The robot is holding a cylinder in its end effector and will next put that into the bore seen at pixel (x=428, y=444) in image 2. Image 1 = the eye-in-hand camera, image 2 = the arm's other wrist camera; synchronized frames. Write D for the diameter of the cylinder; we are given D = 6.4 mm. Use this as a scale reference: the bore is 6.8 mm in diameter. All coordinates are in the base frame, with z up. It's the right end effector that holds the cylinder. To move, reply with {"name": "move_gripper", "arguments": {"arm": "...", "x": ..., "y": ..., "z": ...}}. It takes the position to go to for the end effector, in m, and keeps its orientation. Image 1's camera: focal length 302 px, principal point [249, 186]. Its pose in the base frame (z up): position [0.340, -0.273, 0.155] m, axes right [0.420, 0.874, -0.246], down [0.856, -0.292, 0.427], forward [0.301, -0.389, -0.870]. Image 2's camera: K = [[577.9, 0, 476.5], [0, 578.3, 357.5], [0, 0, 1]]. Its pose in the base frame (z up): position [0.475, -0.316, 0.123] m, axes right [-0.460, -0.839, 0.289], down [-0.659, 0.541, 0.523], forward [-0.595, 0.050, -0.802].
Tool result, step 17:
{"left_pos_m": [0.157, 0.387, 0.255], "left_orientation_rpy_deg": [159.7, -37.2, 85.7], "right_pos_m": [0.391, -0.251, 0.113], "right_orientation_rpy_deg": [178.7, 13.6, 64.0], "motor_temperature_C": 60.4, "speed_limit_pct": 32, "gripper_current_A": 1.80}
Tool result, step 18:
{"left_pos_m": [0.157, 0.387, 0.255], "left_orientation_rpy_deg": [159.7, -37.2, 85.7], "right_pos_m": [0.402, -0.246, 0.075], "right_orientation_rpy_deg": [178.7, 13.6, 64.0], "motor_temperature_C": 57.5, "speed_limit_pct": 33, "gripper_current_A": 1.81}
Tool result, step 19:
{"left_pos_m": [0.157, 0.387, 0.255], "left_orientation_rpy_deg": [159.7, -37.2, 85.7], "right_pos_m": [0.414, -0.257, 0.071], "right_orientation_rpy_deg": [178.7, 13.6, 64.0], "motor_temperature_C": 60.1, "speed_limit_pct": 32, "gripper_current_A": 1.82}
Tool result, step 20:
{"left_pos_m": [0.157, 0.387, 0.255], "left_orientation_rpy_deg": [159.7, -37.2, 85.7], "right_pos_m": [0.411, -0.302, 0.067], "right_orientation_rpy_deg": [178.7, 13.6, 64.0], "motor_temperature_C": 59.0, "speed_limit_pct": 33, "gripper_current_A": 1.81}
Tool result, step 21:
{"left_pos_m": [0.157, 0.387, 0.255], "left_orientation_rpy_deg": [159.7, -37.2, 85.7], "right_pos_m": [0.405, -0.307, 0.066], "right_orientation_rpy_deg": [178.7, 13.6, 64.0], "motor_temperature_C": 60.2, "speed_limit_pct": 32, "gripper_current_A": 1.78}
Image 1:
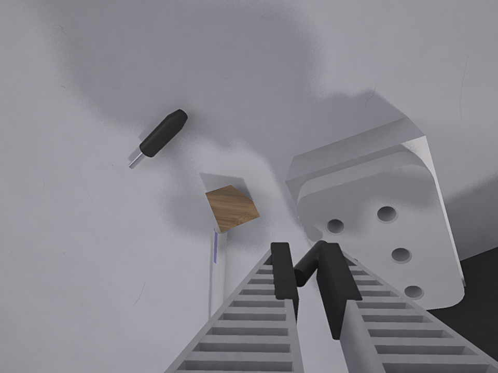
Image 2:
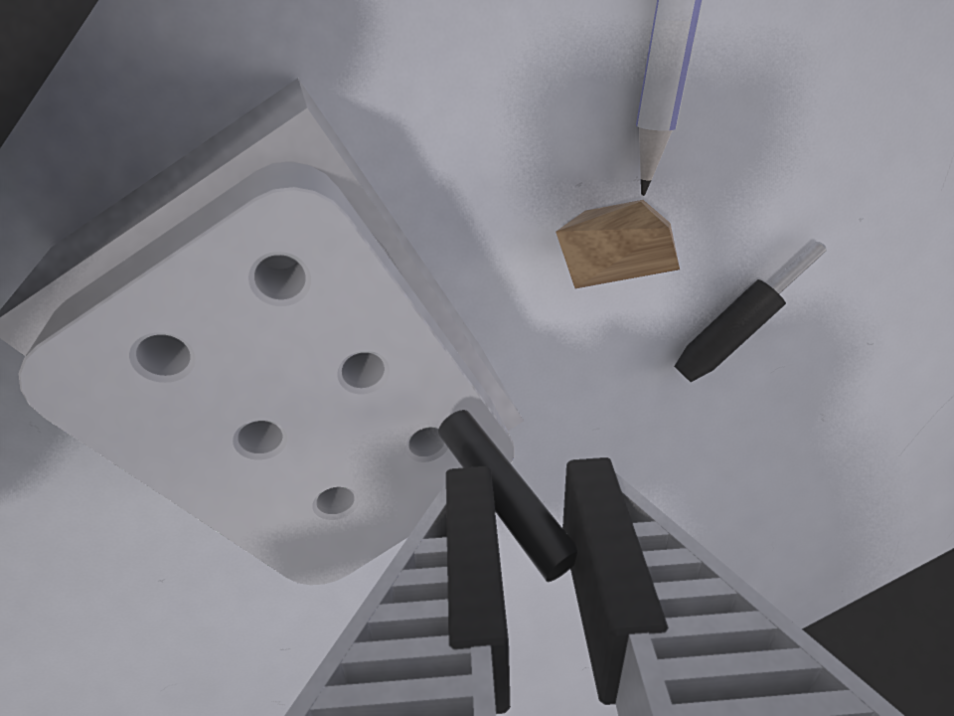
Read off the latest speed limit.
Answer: 32%
